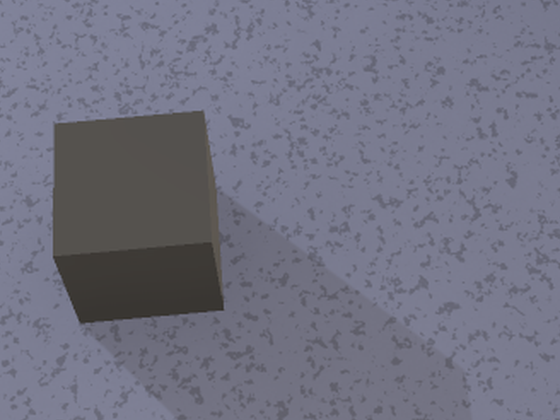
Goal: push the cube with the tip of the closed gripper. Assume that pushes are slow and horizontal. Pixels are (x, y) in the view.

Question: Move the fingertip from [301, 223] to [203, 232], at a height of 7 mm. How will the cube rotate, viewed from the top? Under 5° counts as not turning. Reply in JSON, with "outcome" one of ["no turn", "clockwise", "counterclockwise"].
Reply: {"outcome": "no turn"}
